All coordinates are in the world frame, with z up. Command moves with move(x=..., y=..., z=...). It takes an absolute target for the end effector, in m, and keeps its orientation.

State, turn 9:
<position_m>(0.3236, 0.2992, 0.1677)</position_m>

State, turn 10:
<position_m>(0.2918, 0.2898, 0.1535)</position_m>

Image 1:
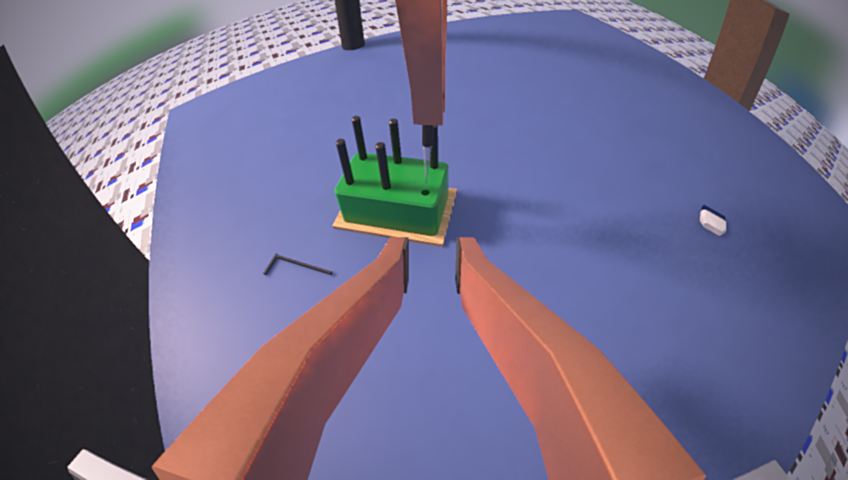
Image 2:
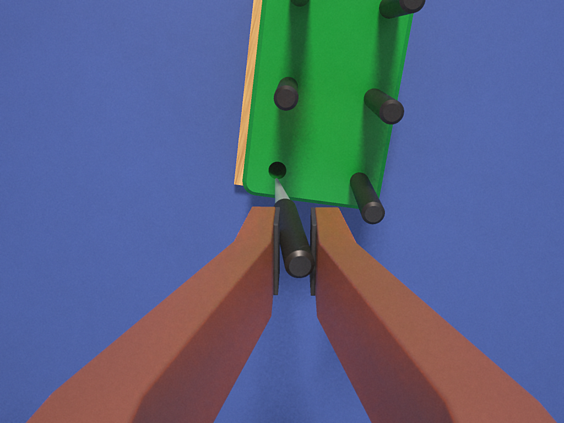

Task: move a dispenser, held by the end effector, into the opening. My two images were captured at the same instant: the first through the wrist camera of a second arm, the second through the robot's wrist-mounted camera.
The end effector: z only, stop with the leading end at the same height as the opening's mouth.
move(x=0.2918, y=0.2898, z=0.1434)

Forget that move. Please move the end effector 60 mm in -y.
move(x=0.2918, y=0.2298, z=0.1535)

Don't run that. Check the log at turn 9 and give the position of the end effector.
(0.3236, 0.2992, 0.1677)
